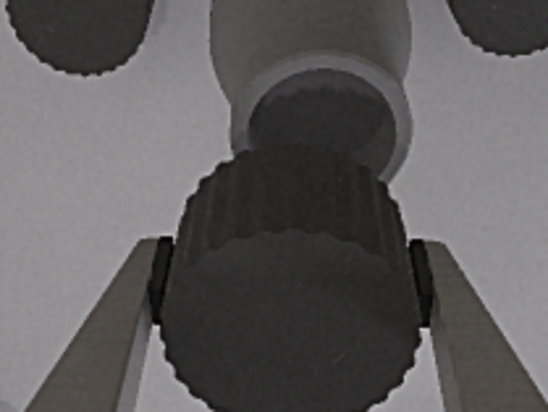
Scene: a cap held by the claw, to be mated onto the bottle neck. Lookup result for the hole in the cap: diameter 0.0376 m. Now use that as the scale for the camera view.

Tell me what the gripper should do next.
Swing the cap's tail end 2° farther from the camera, pivoting on its leading end. Move the cap 7.4 mm right and 12.6 mm closer to the camera. Then push it straight on.

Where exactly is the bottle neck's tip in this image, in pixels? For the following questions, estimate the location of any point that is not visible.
(321, 139)

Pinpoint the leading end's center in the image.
(291, 243)

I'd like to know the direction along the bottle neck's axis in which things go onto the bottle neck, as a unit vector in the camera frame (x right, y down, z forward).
[-0.02, -0.63, 0.78]

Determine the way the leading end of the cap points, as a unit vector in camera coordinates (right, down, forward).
[0.02, -0.60, 0.80]

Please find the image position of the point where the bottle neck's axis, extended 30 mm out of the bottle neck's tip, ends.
(331, 226)

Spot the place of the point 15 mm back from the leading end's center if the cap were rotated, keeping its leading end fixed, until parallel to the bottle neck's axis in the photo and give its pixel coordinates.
(293, 293)

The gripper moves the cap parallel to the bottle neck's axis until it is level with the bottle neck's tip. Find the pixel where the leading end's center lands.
(289, 196)
